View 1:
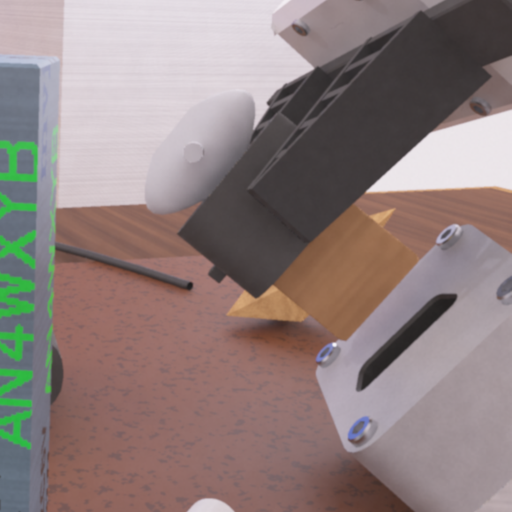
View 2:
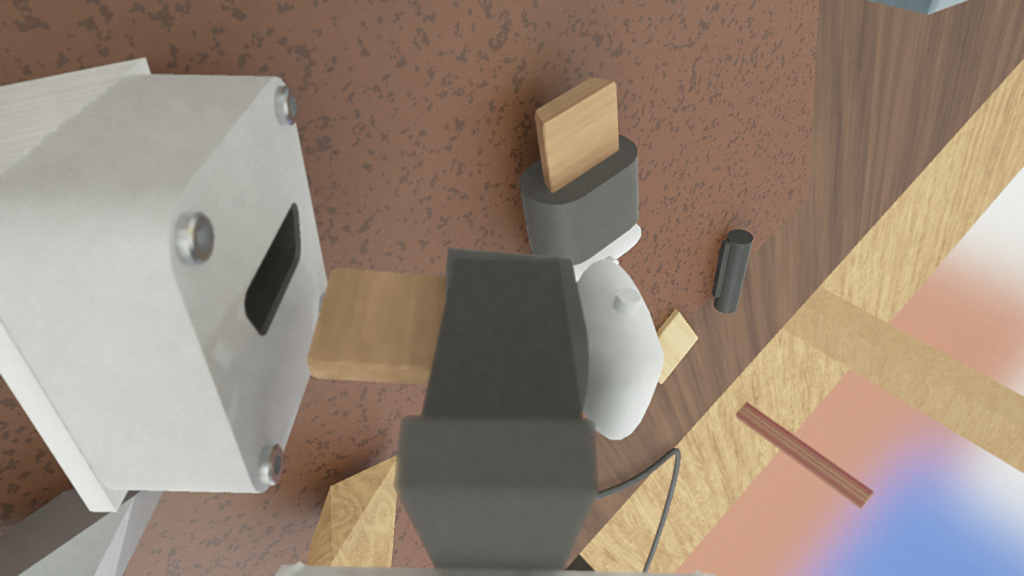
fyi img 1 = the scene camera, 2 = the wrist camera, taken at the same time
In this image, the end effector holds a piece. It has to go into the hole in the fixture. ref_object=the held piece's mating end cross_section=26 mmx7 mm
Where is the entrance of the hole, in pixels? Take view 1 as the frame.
[402, 338]
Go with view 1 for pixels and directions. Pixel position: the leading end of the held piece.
[380, 298]
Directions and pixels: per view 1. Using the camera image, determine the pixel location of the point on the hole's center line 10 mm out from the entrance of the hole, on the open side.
[370, 309]
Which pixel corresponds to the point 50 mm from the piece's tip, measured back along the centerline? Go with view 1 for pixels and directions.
[211, 160]
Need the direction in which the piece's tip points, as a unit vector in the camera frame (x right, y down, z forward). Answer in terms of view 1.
[0.77, 0.64, -0.07]
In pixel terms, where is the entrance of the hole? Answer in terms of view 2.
[278, 269]
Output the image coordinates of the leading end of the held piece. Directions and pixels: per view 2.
[320, 323]
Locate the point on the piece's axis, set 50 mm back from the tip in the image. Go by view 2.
[592, 342]
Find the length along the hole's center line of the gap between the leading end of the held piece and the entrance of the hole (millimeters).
6 mm
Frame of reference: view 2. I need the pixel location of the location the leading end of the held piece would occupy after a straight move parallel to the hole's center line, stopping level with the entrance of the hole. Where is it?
[285, 323]
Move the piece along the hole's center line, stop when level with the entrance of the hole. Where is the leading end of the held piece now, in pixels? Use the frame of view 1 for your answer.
[401, 317]
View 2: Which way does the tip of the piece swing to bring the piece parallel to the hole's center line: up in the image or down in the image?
Down
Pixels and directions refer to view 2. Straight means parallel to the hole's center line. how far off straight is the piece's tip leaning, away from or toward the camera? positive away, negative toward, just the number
-7°
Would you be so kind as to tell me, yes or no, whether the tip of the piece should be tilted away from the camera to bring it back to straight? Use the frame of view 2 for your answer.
Yes
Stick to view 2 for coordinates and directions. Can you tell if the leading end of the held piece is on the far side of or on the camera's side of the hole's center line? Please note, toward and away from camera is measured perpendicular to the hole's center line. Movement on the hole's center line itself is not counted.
Far side
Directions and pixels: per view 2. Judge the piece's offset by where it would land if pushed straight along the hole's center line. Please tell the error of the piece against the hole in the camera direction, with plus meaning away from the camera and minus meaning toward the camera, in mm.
+4 mm
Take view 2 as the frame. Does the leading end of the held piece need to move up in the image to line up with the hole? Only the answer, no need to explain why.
Yes
